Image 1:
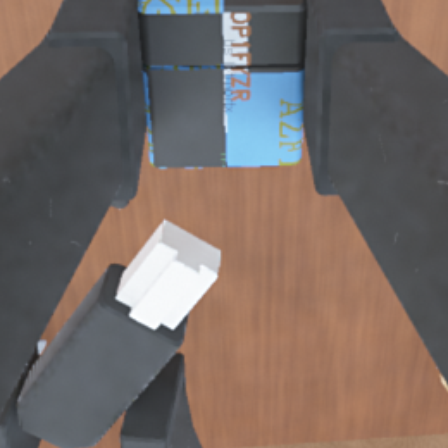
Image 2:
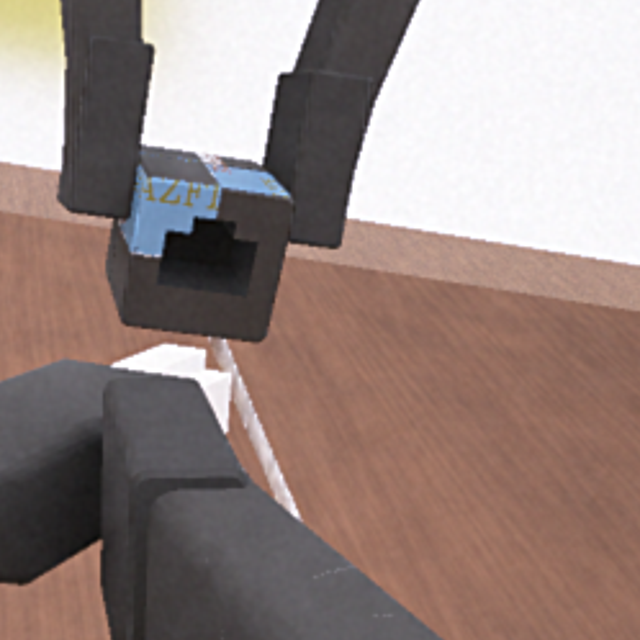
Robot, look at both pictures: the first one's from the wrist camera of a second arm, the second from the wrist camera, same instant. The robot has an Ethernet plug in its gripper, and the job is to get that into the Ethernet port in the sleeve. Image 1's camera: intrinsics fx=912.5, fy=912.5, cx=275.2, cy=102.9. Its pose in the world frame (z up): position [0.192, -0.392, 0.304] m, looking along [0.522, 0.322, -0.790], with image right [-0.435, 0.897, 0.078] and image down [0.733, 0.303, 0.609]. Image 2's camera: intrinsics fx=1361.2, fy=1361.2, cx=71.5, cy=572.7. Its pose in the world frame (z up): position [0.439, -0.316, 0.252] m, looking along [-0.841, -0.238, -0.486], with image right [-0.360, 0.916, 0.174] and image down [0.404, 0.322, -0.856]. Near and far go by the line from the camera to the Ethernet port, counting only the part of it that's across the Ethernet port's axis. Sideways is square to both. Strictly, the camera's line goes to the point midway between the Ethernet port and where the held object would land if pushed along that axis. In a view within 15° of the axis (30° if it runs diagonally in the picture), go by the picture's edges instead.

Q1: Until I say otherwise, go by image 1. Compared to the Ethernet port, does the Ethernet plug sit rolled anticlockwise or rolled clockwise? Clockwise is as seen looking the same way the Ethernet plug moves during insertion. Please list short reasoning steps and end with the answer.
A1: Across its tip, its midline runs from (162, 230) to (220, 263)
Matched to the Ethernet port, that would run from (161, 233) to (220, 259)
So it's rolled about 8° anticlockwise
So: Anticlockwise

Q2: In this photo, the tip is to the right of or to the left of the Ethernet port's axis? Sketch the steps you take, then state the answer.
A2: Tip at (191, 246), Ethernet port at (225, 124)
Gap along the axis ≈ 31.2 mm
Pushed straight in, it lands at (183, 95)
Its miss has a component of 40.2 px to the left
Scale that way ≈ 6.86 px/mm
Offset = 40.2 / 6.86 = 5.9 mm
So: Left

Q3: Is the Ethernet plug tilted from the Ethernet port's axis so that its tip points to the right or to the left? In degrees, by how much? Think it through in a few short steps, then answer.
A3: Tip at (191, 246)
50 mm back along its center line: (56, 414)
If it were straight, that would be at (200, 427)
The difference has a component of 141.2 px to the left
At about 5.14 px/mm, that's 141.2 / 5.14 = 27.5 mm
Its rear end leans asin(27.5 / 50) = 33° that way, so its tip points to the right
So: 33 degrees right

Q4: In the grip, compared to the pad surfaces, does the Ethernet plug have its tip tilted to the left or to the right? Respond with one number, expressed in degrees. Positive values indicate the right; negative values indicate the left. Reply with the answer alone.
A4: 33

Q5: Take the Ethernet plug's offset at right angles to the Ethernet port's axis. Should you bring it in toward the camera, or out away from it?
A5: In toward the camera

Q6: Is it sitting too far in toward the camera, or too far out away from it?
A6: Too far out away from it
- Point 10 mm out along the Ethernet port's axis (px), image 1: (226, 178)
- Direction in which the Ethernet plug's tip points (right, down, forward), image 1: [0.56, -0.71, -0.42]
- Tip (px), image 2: (182, 395)
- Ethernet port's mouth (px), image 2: (206, 263)
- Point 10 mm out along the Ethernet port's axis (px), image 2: (218, 284)
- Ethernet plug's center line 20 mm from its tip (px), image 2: (100, 433)
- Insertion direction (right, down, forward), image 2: [-0.06, -0.47, 0.88]
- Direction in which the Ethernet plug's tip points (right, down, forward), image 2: [0.48, -0.30, 0.82]
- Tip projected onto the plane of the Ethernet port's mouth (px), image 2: (151, 313)

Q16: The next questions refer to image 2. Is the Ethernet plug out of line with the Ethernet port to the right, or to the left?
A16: left

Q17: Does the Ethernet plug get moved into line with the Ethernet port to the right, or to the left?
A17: right

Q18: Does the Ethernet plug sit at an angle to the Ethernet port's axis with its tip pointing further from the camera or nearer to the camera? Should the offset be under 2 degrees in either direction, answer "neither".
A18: Further

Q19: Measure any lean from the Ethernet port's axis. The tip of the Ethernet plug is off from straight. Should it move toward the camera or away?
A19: toward
